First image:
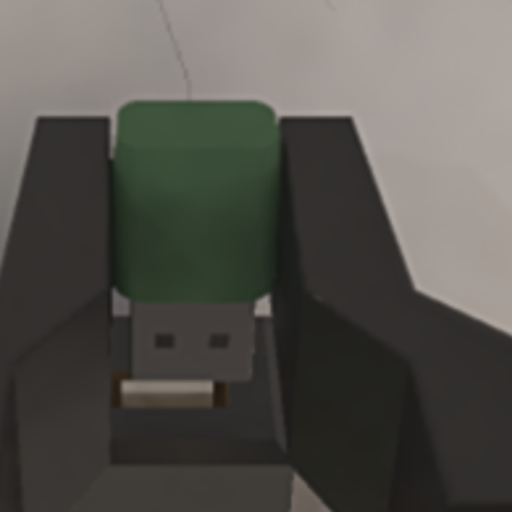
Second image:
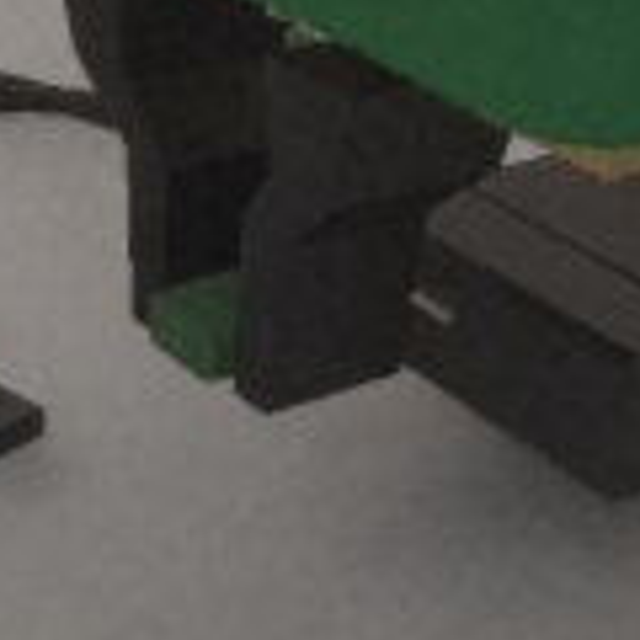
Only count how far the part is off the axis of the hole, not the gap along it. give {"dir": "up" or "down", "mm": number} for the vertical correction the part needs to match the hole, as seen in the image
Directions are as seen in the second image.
{"dir": "down", "mm": 4.1}
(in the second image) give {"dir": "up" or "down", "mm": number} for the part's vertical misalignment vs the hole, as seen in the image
{"dir": "up", "mm": 4.1}
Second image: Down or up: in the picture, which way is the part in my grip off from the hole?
up
